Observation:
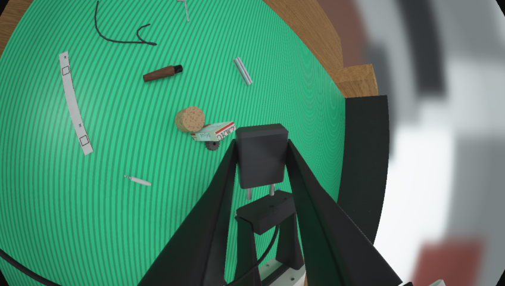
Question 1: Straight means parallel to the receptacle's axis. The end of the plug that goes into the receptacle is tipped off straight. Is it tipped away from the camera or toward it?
away
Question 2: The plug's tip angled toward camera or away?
away
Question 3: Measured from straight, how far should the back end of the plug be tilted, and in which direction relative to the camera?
21°, away from the camera
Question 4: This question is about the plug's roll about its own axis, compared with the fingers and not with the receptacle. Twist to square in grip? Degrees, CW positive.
+15°
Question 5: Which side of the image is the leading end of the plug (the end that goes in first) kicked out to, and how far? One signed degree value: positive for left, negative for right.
5°
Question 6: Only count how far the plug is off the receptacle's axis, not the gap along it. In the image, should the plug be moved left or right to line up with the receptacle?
Right
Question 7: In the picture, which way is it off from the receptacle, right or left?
left
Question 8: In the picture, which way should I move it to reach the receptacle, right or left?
right
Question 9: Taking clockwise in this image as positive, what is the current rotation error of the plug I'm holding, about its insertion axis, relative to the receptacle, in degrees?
+30°
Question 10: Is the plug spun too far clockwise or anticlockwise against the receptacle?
clockwise
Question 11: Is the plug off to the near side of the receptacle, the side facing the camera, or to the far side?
near
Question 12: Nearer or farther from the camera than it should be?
nearer
